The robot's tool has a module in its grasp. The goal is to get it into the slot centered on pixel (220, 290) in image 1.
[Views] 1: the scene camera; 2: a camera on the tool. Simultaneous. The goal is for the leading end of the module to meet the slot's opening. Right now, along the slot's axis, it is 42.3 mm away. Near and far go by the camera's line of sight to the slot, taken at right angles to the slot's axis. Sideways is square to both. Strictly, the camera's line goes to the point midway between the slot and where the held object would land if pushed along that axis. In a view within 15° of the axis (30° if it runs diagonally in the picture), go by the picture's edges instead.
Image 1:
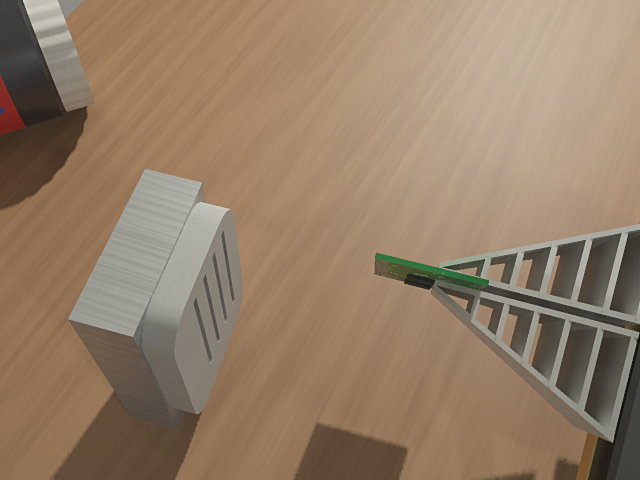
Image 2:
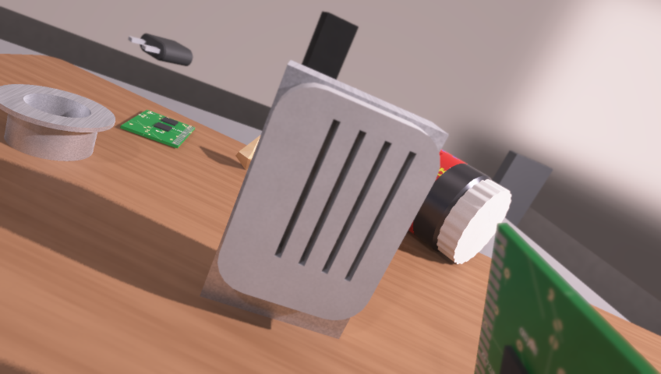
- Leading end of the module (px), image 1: x=375, y=264
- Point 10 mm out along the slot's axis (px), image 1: x=252, y=299
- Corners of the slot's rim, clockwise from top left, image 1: x=214, y=251, x=227, y=318, x=225, y=323, x=212, y=257
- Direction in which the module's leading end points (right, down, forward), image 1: [-0.97, -0.24, 0.11]
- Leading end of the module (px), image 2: x=484, y=327
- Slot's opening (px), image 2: x=354, y=211
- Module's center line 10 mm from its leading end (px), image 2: x=510, y=371
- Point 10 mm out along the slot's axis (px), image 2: x=358, y=228
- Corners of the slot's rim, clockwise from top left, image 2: x=385, y=140, x=392, y=143, x=327, y=274, x=321, y=272
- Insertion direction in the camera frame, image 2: [-0.05, -0.36, 0.93]
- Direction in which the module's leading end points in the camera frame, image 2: [-0.05, -0.36, 0.93]
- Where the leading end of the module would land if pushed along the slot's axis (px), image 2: x=423, y=221
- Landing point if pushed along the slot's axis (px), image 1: x=240, y=231
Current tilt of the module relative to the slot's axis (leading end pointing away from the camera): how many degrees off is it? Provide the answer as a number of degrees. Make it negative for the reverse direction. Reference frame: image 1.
0
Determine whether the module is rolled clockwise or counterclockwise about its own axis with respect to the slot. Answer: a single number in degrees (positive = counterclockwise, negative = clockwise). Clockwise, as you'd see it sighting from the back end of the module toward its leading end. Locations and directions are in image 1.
24
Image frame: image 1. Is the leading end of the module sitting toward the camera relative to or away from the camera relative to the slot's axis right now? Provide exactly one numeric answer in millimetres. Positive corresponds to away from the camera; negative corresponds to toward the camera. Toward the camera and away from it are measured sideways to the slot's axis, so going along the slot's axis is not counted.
5.2
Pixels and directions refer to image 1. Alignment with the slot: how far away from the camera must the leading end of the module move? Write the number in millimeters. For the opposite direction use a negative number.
-5.2
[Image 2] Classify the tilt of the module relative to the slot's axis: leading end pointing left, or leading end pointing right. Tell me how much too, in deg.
0°
